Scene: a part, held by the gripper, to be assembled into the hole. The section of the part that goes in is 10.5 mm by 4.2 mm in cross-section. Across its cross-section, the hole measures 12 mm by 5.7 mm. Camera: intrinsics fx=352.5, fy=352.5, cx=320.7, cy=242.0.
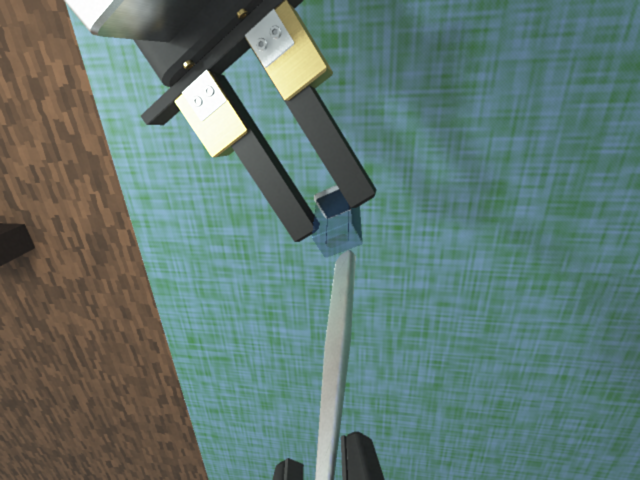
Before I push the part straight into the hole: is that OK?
Not yet. Swing the part's tail end 4 degrees right, pivoting on its leading end. Twist it 16 degrees clockwise, as seen from its tail end. Move the part 4 mm left and 4 mm to the far side. Then push it straight in.
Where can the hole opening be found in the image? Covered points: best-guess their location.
(337, 241)
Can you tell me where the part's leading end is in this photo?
(346, 254)
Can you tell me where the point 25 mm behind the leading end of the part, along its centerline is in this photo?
(342, 295)
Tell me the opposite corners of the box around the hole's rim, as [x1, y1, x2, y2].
[325, 234, 349, 247]
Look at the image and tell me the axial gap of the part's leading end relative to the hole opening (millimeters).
15 mm
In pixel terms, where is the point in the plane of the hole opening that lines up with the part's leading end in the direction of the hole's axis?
(345, 234)
